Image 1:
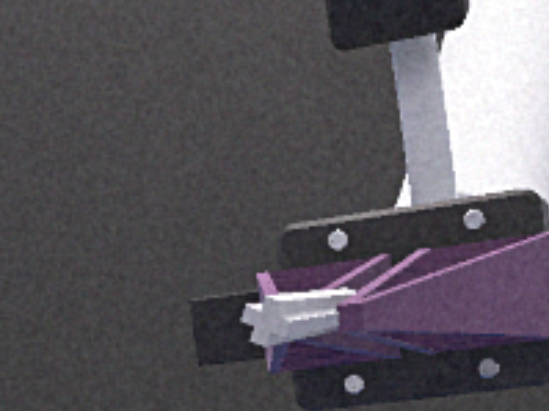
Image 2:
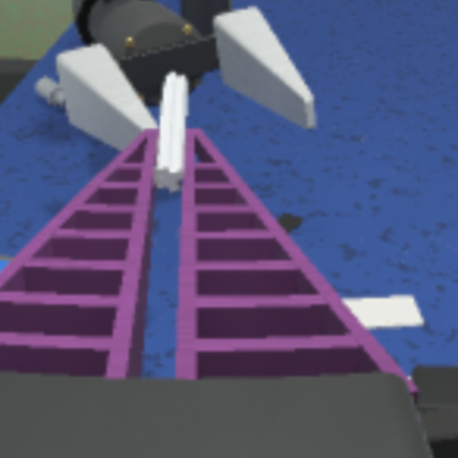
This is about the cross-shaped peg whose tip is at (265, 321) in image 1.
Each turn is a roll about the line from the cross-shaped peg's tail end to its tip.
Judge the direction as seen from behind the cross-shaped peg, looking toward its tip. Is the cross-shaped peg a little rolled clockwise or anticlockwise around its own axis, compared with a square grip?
Anticlockwise
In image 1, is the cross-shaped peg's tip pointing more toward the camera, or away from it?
Toward
